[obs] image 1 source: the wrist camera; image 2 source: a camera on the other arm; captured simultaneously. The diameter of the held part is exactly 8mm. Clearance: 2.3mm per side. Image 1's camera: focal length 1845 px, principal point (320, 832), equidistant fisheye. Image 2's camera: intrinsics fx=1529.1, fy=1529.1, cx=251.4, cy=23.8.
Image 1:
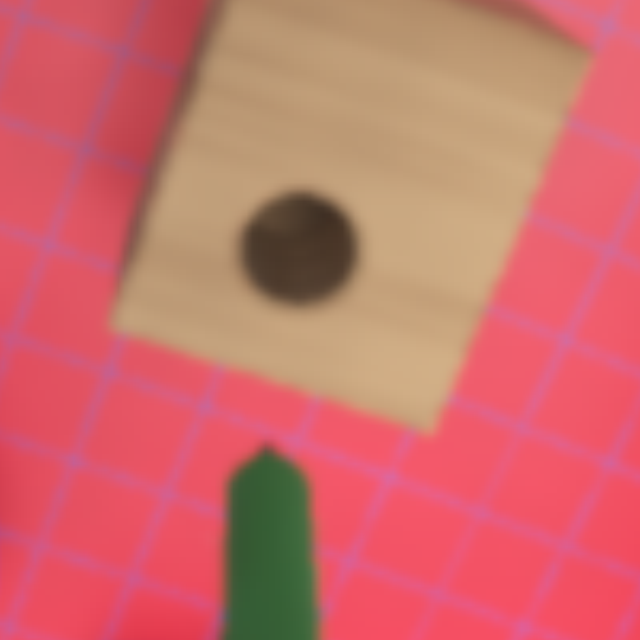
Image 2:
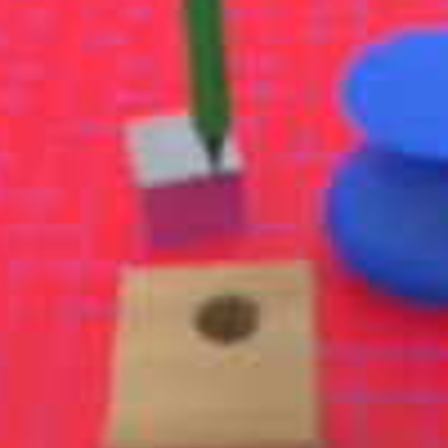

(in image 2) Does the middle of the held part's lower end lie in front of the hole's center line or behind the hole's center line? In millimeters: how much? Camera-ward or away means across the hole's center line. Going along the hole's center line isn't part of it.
behind, 13.3 mm
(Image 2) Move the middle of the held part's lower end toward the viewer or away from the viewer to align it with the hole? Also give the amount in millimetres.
toward, 13.3 mm
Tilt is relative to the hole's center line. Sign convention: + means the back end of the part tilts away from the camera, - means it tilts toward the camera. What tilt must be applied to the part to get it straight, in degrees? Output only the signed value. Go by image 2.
-2
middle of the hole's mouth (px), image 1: (299, 251)
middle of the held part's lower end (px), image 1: (267, 444)
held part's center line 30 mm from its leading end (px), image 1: (270, 586)
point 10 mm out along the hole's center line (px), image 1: (303, 276)
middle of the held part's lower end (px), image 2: (216, 173)
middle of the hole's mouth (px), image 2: (227, 316)
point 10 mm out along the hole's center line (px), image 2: (223, 278)
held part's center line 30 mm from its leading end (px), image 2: (204, 39)
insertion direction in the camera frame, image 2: [0.06, 0.82, 0.57]
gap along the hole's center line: 24.4 mm
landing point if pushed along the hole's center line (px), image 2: (225, 267)
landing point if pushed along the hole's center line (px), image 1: (261, 365)
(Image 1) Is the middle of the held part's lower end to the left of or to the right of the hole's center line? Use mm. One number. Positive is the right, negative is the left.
-5.3
